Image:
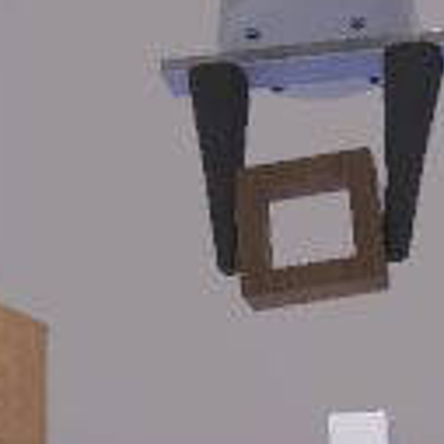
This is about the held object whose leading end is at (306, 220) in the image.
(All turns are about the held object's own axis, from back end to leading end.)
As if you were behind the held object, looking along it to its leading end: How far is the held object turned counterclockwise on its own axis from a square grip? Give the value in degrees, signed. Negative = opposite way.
-5
